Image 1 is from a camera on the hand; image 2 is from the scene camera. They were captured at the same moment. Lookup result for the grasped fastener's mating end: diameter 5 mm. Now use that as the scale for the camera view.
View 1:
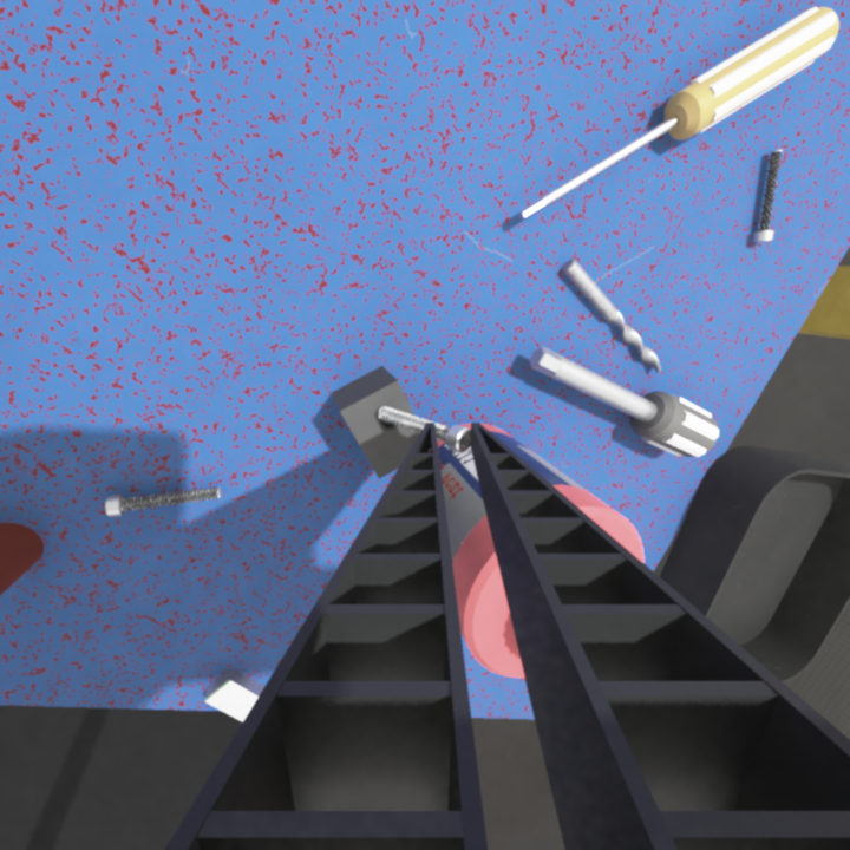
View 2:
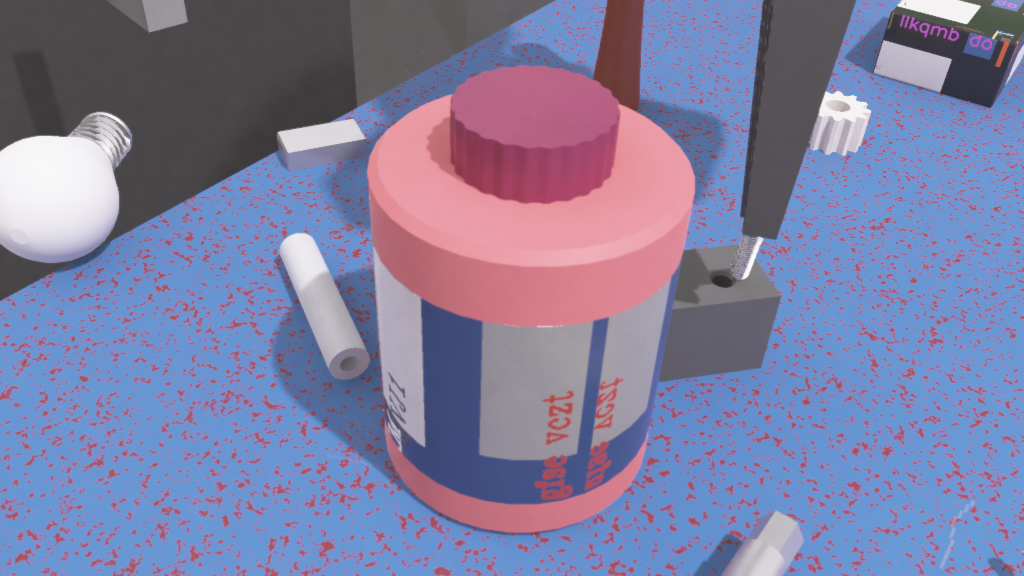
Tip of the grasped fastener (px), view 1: [383, 412]
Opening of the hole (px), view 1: [389, 421]
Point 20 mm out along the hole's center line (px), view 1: [404, 441]
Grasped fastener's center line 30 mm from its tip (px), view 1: [446, 434]
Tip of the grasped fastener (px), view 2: [738, 272]
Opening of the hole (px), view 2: [722, 279]
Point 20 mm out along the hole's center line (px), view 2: [737, 216]
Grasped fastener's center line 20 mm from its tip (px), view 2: [751, 238]
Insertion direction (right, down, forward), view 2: [-0.04, 0.77, 0.63]
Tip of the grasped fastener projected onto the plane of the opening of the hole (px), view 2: [738, 275]
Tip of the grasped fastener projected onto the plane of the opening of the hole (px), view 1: [382, 411]
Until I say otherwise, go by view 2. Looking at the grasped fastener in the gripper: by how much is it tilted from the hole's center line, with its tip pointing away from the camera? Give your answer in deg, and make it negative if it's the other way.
27.9
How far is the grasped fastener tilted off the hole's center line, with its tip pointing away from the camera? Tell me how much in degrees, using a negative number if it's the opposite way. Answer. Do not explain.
27.9
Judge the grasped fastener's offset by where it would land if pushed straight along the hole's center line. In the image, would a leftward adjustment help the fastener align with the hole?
Yes
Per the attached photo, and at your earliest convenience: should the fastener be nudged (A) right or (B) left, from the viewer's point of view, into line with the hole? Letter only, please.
B
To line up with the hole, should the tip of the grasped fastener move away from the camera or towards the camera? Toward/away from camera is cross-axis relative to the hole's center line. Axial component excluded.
Towards
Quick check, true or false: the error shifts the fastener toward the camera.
False
